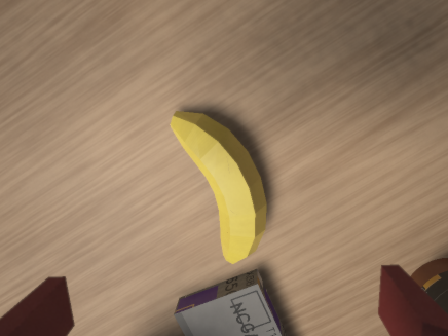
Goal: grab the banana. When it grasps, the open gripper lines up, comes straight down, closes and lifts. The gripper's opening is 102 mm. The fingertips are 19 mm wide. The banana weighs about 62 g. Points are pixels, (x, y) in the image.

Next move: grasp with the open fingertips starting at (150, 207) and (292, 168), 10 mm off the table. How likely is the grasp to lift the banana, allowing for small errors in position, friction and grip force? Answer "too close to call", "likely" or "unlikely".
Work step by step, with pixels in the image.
Way in: clear.
The fingers overlap it by 19 mm from their tips.
Width at the pads: 34 mm
Once gripped, the pads press on it about 5° from head-on.
Weight: about 62 g
Center of mass: (229, 187), 5 mm horizontally from the middle of where it's gripped
The pads can hold that.
Answer: likely
